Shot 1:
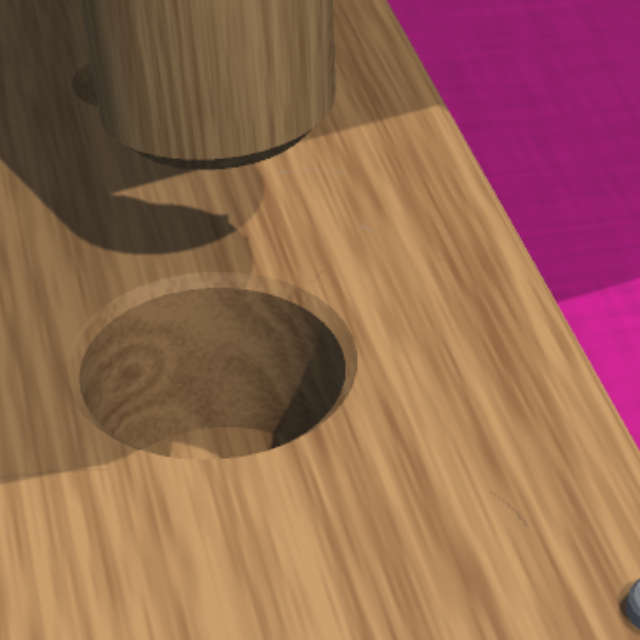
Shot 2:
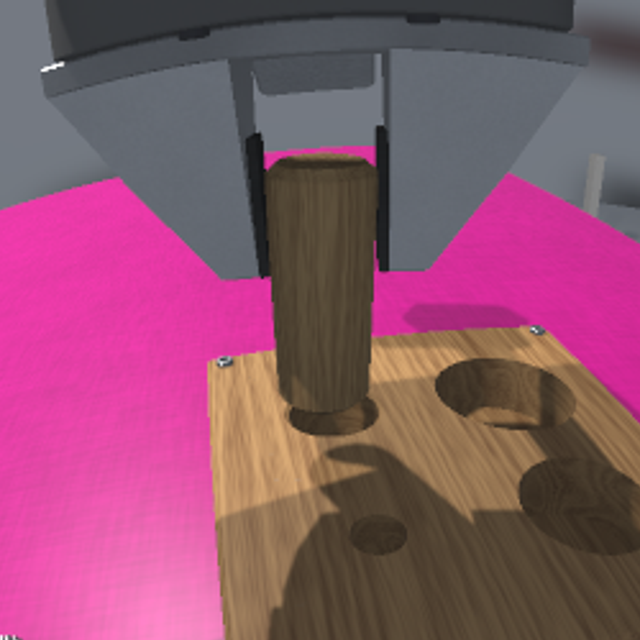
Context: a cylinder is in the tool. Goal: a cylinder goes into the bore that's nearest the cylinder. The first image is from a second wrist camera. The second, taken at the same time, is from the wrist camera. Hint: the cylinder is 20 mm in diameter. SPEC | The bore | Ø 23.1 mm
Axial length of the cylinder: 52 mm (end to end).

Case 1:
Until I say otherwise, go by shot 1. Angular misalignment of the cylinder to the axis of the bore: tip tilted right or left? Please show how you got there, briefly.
Tip at [219, 121]
10 mm back along its center line: [207, 3]
If it were straight, that would be at [213, 7]
The difference has a component of 5.5 px left
At about 12.48 px/mm, that's 5.5 / 12.48 = 0.4 mm
Its tail end leans asin(0.4 / 10) = 2° that way, so its tip points right
Answer: right

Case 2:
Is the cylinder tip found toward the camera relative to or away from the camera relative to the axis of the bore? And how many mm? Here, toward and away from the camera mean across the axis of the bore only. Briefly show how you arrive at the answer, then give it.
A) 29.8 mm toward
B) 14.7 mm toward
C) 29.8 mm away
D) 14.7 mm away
Shot 1: tip at [219, 121], bore at [211, 359]
Shot 2: tip at [323, 393], bore at [333, 409]
Let g be the gap along the axis, d the offset away from shot 1's camera, and s the offset to the right in shot 1
s ≈ 1.8 mm
In shot 1 it looks 19.8 mm out along the axis: 0.78 g + 0.63 d - 0.01 s = 19.8
In shot 2 it looks 3.7 mm out along the axis: 0.85 g - 0.53 d = 3.7
Solving: g = 13.5 mm, d = 14.7 mm
Answer: D

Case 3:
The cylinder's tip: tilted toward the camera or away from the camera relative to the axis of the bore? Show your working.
Tip at [219, 121]
10 mm back along its center line: [207, 3]
If it were straight, that would be at [213, 7]
The difference has a component of 3.8 px away from the camera
At about 6.12 px/mm, that's 3.8 / 6.12 = 0.6 mm
Its tail end leans asin(0.6 / 10) = 3° that way, so its tip points toward the camera
Answer: toward
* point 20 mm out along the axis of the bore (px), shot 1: [198, 149]
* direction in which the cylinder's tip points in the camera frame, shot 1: [0.08, 0.67, 0.73]
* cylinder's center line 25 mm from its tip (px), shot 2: [322, 291]
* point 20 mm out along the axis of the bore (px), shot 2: [329, 339]
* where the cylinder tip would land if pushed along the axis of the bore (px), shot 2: [327, 442]
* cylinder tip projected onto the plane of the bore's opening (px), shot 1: [226, 256]
